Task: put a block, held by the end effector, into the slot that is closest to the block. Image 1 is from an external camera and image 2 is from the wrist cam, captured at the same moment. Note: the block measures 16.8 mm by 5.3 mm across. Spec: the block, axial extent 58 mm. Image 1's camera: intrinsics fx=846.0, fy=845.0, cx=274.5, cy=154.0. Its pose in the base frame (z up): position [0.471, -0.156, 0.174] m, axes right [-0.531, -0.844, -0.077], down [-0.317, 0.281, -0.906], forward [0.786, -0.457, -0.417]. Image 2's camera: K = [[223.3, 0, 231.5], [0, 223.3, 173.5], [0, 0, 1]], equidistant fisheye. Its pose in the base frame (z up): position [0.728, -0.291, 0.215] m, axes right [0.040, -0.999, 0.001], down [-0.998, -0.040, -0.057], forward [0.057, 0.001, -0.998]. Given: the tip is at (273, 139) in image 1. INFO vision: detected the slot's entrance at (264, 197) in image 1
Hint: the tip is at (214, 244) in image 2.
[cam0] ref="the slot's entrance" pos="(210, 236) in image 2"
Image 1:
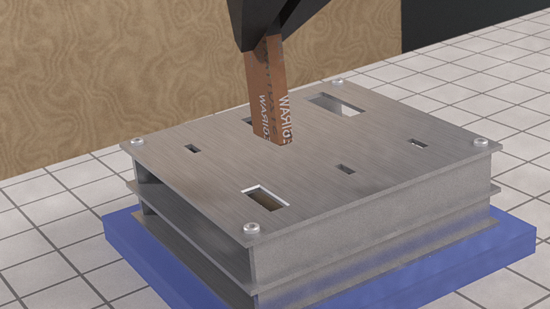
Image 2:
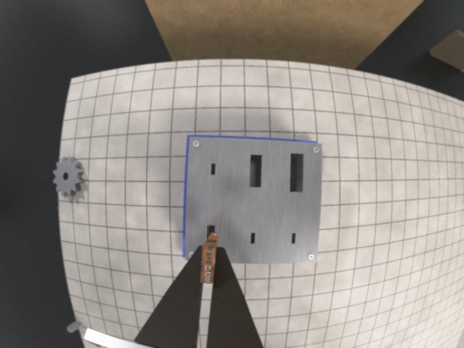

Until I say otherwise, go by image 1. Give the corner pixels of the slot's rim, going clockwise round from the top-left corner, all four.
(242, 191), (259, 185), (287, 204), (271, 210)
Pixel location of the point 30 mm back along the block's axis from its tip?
(262, 48)
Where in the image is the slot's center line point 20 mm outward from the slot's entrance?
(259, 142)
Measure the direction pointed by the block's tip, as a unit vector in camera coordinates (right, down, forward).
[0.11, 0.94, 0.33]
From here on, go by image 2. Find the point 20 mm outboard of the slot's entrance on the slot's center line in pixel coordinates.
(207, 243)
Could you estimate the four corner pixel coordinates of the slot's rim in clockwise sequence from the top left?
(206, 225), (215, 225), (214, 248), (206, 247)
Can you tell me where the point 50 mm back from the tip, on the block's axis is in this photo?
(208, 261)
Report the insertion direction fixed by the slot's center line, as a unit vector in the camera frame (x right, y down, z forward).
[0.00, 0.06, 1.00]
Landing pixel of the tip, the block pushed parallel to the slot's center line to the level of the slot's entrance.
(216, 238)
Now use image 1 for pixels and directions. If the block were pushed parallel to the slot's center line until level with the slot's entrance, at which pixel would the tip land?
(277, 194)
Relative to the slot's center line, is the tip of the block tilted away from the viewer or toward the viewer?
Toward
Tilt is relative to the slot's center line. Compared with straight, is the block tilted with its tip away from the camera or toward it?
It's tilted with its tip toward the camera.
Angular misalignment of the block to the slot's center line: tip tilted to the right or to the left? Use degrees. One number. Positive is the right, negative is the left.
2
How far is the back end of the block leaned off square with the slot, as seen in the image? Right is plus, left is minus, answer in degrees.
-2°
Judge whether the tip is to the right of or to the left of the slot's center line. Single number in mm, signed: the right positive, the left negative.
4
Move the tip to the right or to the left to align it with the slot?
Left
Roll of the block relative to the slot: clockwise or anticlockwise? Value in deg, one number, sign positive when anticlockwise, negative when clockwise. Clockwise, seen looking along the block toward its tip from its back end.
-2
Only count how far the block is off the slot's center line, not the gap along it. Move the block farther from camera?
No
